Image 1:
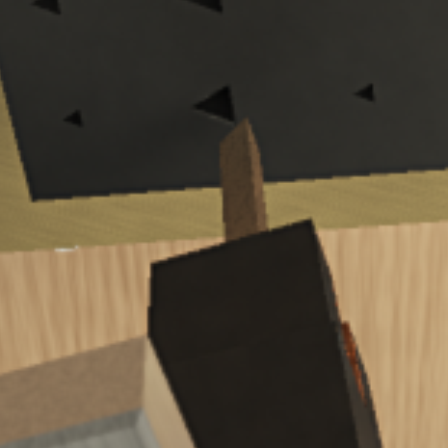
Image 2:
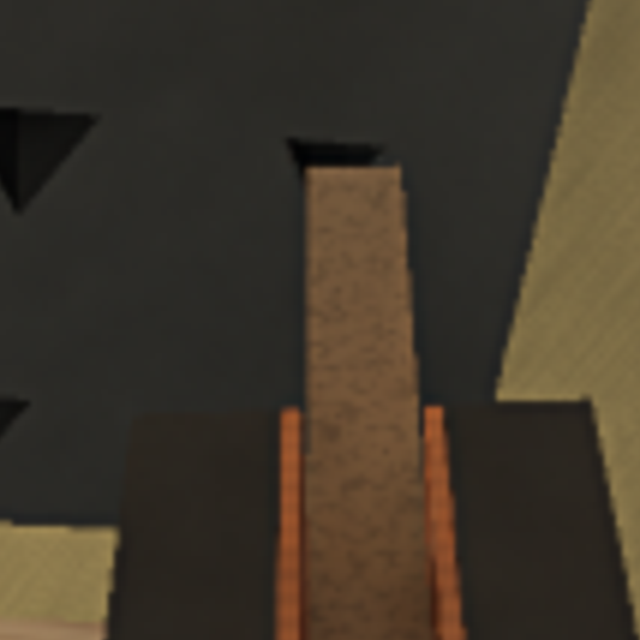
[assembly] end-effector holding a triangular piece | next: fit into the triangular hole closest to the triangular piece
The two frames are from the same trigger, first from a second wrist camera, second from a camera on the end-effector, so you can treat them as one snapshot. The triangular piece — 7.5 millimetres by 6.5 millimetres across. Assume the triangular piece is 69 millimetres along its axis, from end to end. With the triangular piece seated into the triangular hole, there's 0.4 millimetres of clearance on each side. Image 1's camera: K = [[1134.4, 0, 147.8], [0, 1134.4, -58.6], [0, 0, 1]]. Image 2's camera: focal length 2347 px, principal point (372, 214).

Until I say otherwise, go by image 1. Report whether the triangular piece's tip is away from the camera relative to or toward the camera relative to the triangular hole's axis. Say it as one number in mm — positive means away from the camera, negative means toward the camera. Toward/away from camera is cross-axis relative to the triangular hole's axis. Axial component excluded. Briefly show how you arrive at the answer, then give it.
Image 1: leading end at (241, 136), triangular hole at (218, 106)
Image 2: leading end at (355, 188), triangular hole at (331, 171)
Let g be the gap along the axis, d the offset away from image 1's camera, and s the offset to the right in image 1
s ≈ 4.5 mm
In image 1 it looks 5.3 mm out along the axis: 0.57 g + 0.82 d - 0.01 s = 5.3
In image 2 it looks 1.7 mm across the axis (right is positive): 0.89 d + 0.46 s = 1.7
Solving: g = 10.0 mm, d = -0.4 mm
So: -0.4

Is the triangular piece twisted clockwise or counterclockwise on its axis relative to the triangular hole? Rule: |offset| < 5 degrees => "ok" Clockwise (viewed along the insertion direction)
Counterclockwise

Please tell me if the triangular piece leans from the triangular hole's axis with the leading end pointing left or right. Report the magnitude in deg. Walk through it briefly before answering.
Leading end at (241, 136)
20 mm back along its center line: (246, 195)
If it were straight, that would be at (241, 207)
The difference has a component of 5.5 px right
At about 5.97 px/mm, that's 5.5 / 5.97 = 0.9 mm
Its tail end leans asin(0.9 / 20) = 3° that way, so its leading end points left
So: Left, 3 degrees

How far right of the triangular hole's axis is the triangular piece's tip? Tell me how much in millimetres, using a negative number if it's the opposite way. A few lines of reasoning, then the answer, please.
Leading end at (241, 136), triangular hole at (218, 106)
Gap along the axis ≈ 10.2 mm
Pushed straight in, it lands at (241, 105)
Its miss has a component of 23.6 px right
Scale that way ≈ 5.21 px/mm
Offset = 23.6 / 5.21 = 4.5 mm
So: 4.5

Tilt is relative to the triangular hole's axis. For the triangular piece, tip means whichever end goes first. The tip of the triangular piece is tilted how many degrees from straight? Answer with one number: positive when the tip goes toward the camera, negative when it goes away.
-7°

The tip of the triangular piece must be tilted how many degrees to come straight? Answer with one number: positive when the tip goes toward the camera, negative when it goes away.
+7°
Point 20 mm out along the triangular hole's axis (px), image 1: (215, 170)
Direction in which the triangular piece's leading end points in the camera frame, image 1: [0.03, -0.33, 0.94]
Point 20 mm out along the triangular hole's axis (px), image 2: (357, 300)
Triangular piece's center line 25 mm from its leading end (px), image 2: (360, 343)
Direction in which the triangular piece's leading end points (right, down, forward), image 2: [-0.02, -0.46, 0.89]
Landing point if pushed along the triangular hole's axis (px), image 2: (341, 126)

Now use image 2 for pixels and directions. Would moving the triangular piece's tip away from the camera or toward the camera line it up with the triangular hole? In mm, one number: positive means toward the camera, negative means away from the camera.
-4.2

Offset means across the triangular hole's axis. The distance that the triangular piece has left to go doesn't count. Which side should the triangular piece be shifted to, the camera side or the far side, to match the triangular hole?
The far side, 4.2 mm.
